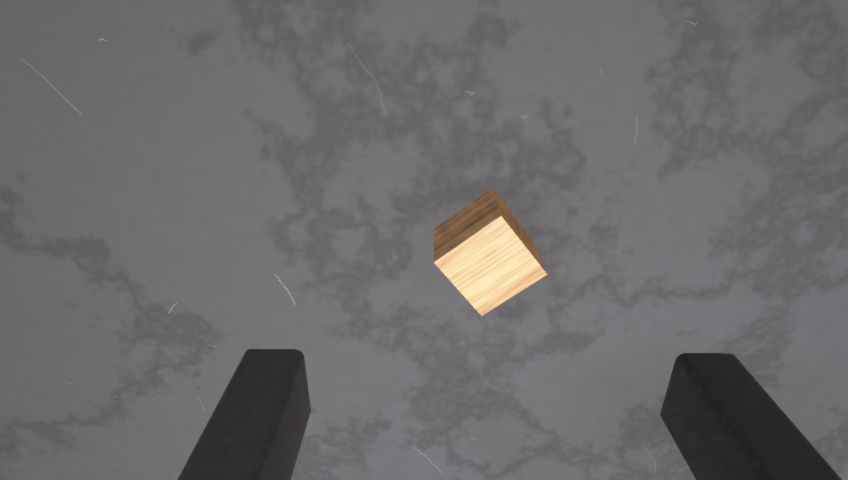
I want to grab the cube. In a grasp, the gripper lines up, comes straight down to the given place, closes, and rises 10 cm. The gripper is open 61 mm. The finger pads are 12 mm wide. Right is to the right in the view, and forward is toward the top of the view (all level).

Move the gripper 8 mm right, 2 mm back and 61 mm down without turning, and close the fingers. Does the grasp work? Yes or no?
Yes

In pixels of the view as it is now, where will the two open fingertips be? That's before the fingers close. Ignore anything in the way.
(384, 237) and (599, 238)
